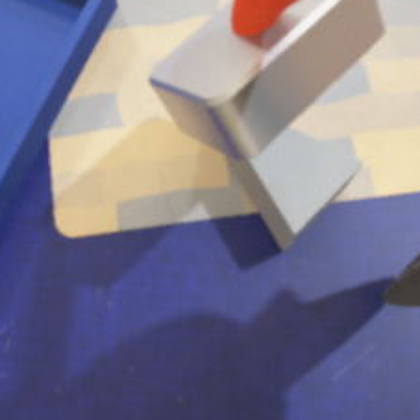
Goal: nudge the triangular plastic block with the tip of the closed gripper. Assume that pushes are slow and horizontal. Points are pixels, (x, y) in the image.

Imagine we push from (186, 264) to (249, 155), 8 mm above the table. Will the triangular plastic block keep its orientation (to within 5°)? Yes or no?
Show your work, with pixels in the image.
In the image, it goes mostly up.
The center of mass is at (281, 172). Projected to the push's height, it's at (278, 179).
The push's line passes left of the center of mass.
Pushing up, left of the center of mass, turns it clockwise.
Answer: No
